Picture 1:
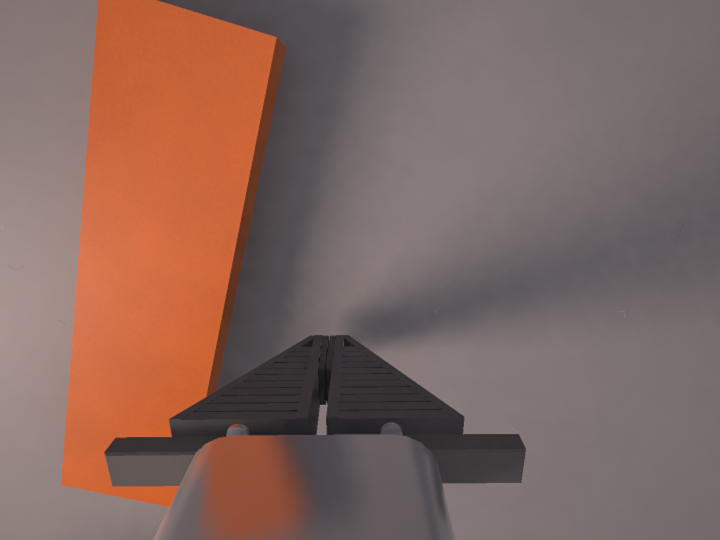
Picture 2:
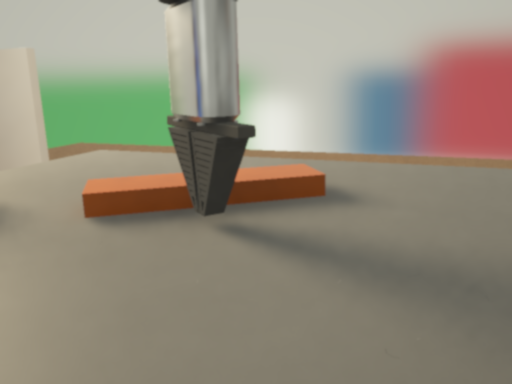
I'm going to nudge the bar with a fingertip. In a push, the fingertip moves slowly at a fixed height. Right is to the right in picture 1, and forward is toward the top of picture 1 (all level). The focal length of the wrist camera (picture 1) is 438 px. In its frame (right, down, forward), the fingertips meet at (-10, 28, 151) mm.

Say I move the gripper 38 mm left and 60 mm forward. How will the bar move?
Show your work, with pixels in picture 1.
The push goes from (330, 351) to (199, 173).
In picture 1, it goes mostly up.
The center of mass is at (161, 290).
The push's line passes right of the center of mass.
Pushing up, right of the center of mass, turns it counterclockwise.
Answer: It slides, and turns counterclockwise by about 20° (seen from above).
